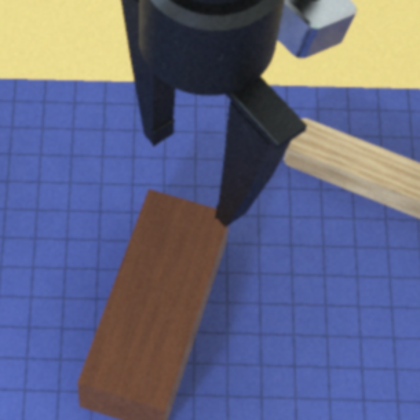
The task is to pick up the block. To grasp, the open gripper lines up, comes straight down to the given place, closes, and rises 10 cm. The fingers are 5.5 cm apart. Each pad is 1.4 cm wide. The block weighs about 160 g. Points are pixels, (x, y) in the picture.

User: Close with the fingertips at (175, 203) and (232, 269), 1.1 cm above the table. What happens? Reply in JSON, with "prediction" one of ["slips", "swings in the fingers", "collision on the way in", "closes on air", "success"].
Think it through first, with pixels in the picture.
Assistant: Way in: clear.
The fingers overlap it by 3.0 cm from their tips.
They meet a corner or a slope.
That's too steep for friction to hold.
Answer: {"prediction": "slips"}
